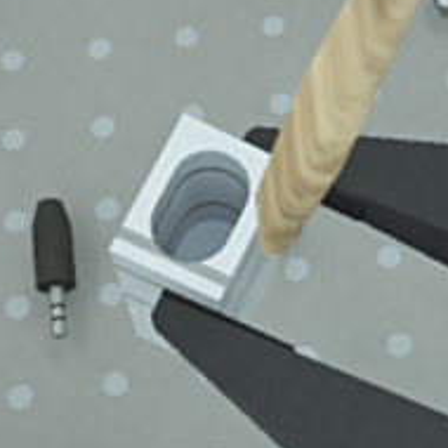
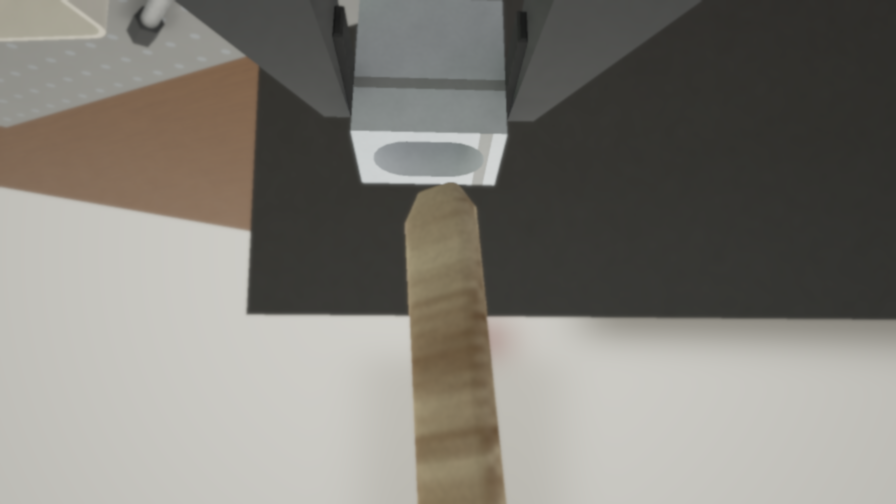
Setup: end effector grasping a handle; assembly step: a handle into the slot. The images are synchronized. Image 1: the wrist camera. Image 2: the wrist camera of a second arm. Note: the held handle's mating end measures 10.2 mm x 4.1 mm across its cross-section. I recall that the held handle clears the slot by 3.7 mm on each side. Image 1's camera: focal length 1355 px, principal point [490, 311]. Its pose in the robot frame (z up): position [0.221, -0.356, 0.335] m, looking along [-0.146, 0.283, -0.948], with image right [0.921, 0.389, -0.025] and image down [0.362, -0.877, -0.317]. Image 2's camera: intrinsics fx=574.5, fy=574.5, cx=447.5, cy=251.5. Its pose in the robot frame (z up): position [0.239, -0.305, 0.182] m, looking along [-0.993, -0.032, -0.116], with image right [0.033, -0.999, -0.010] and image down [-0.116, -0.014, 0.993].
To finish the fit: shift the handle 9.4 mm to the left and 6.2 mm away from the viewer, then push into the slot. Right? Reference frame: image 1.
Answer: Not yet. Tilt the handle's back end 4° to the left and 6° away from the viewer, pivoting on its leading end. Twist it 32° clockwise, as seen from its back end. Then make that move, and push it straight in.
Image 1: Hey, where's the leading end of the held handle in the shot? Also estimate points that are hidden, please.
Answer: [269, 225]
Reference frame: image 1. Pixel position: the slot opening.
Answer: [200, 205]
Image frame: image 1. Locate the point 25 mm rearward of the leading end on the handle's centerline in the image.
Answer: [289, 187]
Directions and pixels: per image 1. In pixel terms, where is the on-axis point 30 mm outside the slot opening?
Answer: [194, 131]
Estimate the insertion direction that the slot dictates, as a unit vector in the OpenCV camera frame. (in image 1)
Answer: [-0.18, 0.23, 0.96]
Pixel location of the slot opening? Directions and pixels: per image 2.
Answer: [428, 160]
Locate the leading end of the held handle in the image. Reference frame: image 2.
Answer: [438, 191]
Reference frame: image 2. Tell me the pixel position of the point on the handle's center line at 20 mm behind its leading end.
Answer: [448, 332]
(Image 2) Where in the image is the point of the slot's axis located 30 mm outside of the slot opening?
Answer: [425, 347]
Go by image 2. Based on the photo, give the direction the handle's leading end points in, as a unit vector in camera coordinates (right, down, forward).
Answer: [-0.07, -0.90, 0.43]
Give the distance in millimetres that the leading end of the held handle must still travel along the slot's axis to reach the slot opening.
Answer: 10.7 mm
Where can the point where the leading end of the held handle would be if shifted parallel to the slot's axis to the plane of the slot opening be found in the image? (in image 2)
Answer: [438, 122]
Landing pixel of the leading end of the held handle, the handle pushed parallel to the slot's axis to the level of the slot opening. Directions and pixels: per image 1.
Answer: [267, 247]
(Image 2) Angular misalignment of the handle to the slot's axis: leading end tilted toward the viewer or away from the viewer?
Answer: Away
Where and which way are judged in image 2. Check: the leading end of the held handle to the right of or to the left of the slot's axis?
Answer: Right
